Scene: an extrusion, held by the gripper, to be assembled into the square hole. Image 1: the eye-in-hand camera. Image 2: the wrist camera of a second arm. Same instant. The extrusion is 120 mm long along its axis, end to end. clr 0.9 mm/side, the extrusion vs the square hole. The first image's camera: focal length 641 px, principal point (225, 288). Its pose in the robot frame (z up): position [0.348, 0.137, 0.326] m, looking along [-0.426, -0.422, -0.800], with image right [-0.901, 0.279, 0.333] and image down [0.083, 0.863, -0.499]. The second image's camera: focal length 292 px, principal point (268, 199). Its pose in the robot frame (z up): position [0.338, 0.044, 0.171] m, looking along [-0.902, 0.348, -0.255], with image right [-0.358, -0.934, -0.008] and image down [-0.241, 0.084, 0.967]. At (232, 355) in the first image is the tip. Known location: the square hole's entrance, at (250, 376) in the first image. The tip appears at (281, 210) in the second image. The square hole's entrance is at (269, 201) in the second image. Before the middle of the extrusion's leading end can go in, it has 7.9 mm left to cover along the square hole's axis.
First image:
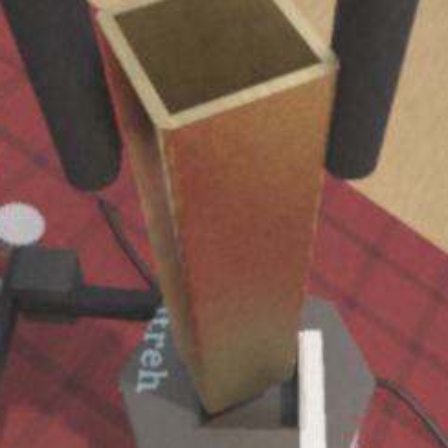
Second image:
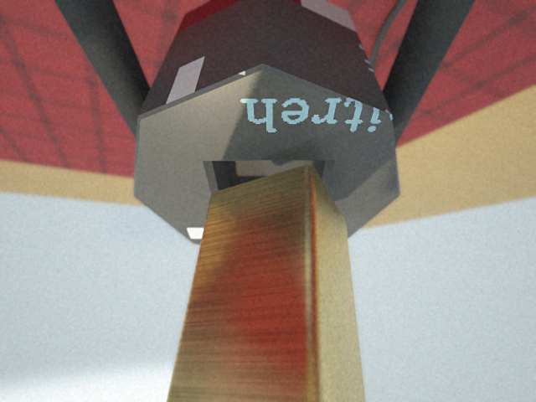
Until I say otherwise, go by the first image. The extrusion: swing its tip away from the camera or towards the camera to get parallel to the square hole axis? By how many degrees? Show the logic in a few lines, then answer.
If it were straight, the extrusion would be seen about 28° from end-on
It's seen about 24° from end-on
Its back end leans 28 - 24 = 4° towards the camera, so its tip points away from the camera
=> Towards, 4 deg
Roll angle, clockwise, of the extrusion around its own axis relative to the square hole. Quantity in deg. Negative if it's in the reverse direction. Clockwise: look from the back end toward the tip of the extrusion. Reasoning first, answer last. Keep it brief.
Across its tip, its midline runs from (188, 373) to (274, 337)
Matched to the square hole, that would run from (185, 353) to (279, 356)
So it's rolled about 27° counterclockwise
=> -27
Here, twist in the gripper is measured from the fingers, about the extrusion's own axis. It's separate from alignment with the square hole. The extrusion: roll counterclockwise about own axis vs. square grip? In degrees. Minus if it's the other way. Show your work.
Across its tip, its midline runs from (188, 373) to (274, 337)
Square in the fingers, that would run from (185, 357) to (279, 353)
So it's rolled about 23° counterclockwise
=> 23
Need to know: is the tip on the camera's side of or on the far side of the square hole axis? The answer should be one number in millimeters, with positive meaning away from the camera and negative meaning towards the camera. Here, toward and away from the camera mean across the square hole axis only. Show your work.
The first image: tip at (232, 355), square hole at (250, 376)
The second image: tip at (281, 210), square hole at (269, 201)
Let g be the gap along the axis, d the offset away from the first image's camera, and s the offset to the right in the first image
s ≈ -5.1 mm
In the first image it looks 7.2 mm out along the axis: 0.43 g + 0.9 d + 0.02 s = 7.2
In the second image it looks 2.8 mm out along the axis: 0.79 g - 0.09 d + 0.61 s = 2.8
Solving: g = 8.0 mm, d = 4.3 mm
=> 4.3
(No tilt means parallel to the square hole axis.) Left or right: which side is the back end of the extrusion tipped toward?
Right
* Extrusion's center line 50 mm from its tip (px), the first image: (227, 272)
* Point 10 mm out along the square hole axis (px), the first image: (249, 362)
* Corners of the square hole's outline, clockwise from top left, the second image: (210, 165), (326, 165), (313, 228), (225, 228)
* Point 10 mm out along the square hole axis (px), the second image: (268, 227)
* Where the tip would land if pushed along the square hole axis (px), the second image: (280, 189)
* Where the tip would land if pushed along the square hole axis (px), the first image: (233, 366)
